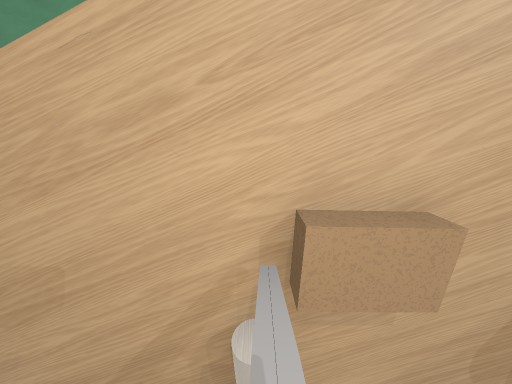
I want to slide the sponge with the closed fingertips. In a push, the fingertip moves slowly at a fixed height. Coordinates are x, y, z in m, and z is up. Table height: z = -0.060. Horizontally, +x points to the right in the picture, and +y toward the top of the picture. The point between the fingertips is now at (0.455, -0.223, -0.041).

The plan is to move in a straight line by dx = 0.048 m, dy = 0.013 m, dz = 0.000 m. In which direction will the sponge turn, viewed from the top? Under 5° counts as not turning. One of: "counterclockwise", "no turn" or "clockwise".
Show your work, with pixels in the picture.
The push goes from (267, 268) to (339, 251).
In the picture, it goes mostly right.
The center of mass is at (365, 259). Projected to the push's height, it's at (369, 264).
The push's line passes above the center of mass.
Pushing right, above the center of mass, turns it clockwise.
Answer: clockwise

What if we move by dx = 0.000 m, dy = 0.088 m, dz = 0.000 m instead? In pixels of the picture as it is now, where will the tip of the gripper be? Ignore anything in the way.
(270, 134)

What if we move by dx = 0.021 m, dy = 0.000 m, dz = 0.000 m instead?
(298, 267)

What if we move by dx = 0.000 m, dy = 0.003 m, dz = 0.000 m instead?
(267, 264)

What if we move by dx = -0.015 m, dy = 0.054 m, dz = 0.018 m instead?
(242, 202)
